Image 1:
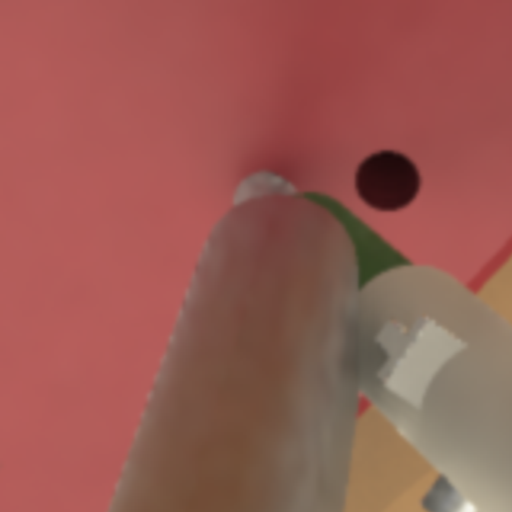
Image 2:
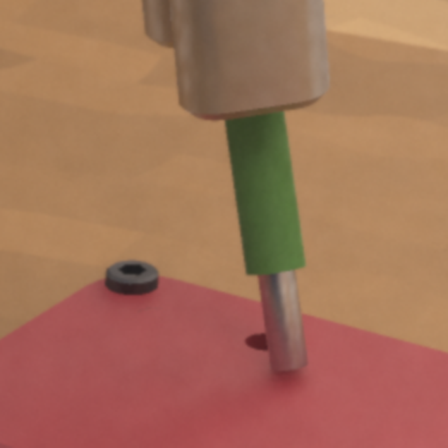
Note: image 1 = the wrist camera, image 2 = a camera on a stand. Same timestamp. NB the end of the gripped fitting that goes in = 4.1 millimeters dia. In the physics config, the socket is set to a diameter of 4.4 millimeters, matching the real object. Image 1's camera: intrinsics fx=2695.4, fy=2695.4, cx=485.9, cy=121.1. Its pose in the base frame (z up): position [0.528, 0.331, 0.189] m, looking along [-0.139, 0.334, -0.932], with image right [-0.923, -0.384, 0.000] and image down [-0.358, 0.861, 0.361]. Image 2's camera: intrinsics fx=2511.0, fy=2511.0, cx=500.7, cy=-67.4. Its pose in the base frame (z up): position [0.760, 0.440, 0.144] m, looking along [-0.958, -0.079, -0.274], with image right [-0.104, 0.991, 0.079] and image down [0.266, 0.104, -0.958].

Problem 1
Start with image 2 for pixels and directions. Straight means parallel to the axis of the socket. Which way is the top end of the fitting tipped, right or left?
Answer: It's tipped left.
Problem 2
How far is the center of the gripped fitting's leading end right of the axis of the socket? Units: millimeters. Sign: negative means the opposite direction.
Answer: 2.9
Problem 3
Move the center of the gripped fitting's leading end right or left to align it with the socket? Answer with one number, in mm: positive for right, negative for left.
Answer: -2.9
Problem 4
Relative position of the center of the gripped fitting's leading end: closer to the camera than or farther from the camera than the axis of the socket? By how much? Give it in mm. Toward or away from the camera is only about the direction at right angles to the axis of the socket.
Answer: 7.9 mm closer
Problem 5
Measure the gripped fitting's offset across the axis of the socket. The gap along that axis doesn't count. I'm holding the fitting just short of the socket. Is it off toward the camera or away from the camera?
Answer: It's off toward the camera.
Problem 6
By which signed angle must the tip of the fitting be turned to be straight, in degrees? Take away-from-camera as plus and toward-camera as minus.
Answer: +18°
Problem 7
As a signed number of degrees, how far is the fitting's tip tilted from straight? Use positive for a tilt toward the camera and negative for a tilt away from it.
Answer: +18°
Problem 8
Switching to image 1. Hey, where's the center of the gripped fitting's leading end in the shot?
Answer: (262, 200)
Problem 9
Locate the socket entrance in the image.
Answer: (387, 181)
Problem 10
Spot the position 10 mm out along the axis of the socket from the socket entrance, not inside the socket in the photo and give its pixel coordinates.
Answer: (382, 241)
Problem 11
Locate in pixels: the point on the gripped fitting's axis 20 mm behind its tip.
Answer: (352, 283)
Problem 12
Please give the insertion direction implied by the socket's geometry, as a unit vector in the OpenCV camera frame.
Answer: [0.00, -0.36, 0.93]
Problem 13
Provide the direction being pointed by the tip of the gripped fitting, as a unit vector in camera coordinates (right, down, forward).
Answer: [-0.35, -0.22, 0.91]
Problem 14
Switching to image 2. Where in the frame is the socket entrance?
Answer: (264, 341)
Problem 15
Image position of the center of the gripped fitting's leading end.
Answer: (289, 367)
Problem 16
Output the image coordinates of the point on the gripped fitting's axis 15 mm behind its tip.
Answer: (270, 229)
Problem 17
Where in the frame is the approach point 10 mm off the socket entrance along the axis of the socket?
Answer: (269, 258)
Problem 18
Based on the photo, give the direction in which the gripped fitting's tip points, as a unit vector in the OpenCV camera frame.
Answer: [0.14, 0.99, -0.03]
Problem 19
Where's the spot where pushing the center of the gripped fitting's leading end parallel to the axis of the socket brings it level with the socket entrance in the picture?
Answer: (289, 375)
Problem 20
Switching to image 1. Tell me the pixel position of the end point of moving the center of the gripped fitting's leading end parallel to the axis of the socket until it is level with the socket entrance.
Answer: (263, 195)
